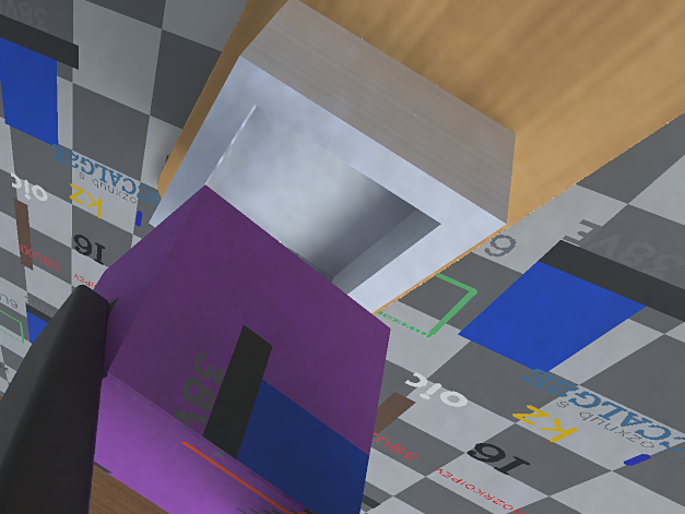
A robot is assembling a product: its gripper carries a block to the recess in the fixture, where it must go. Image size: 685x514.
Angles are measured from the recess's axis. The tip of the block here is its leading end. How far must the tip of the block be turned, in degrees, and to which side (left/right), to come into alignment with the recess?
5 degrees, right
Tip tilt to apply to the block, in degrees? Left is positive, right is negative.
-5°
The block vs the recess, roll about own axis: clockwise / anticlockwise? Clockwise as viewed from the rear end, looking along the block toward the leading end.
Clockwise
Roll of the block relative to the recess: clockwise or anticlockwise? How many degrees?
12° clockwise
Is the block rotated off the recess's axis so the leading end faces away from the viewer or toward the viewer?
Toward
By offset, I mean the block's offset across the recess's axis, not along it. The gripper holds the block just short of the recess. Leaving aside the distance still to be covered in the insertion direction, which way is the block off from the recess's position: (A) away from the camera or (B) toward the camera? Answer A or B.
B
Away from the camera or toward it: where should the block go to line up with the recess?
Away from it
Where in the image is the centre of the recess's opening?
(290, 223)
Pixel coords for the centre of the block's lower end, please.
(229, 294)
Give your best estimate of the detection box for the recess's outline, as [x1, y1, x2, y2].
[179, 104, 441, 316]
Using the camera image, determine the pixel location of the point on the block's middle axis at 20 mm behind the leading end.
(190, 390)
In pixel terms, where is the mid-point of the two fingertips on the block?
(180, 398)
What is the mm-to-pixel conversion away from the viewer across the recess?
3.4
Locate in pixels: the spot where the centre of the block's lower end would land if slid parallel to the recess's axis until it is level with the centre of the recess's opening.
(276, 209)
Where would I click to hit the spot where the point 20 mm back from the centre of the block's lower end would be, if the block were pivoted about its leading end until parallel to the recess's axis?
(182, 382)
